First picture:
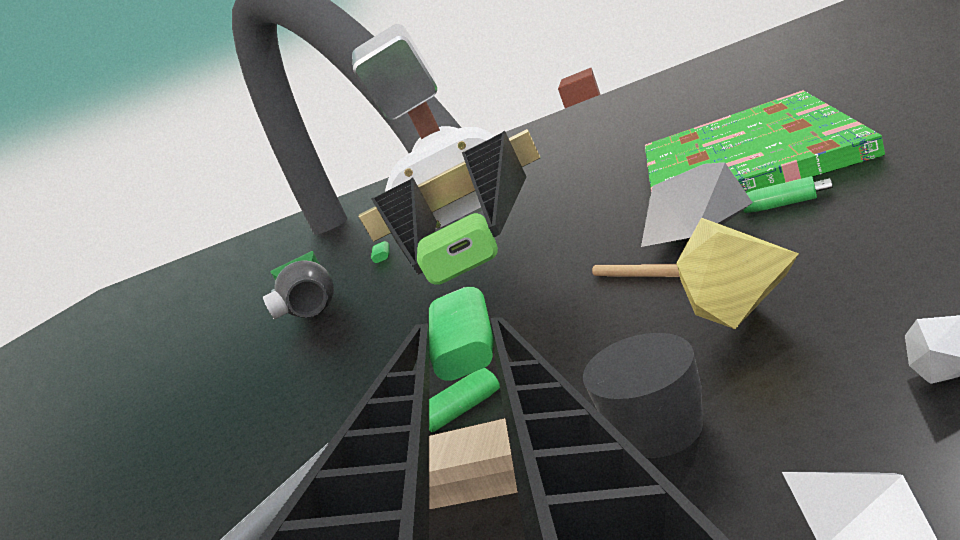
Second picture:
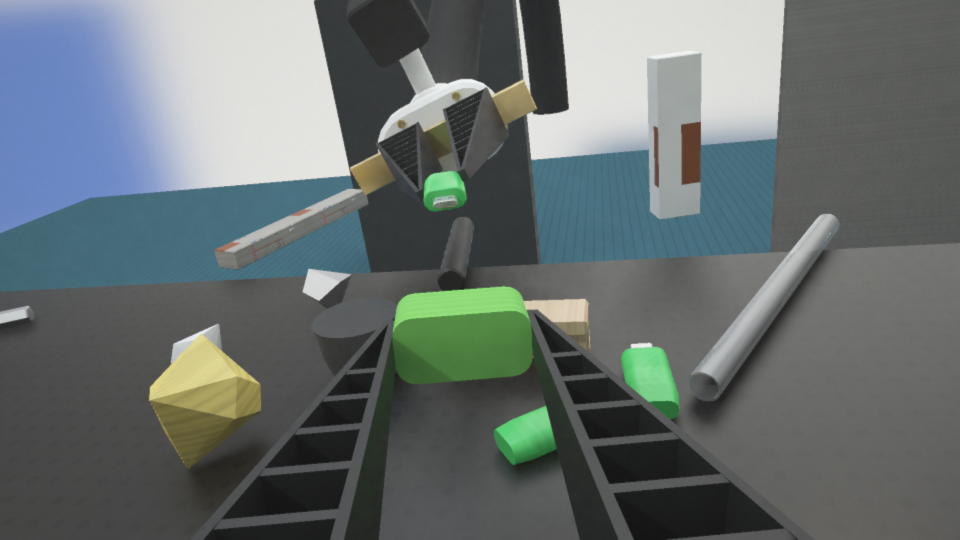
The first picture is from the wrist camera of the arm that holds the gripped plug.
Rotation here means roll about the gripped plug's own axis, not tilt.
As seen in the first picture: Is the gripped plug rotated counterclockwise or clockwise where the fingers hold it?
Counterclockwise
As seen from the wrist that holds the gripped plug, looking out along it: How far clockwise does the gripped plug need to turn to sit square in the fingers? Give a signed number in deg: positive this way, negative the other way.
18
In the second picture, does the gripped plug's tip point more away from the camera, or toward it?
Toward
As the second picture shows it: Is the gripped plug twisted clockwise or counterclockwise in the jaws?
Clockwise
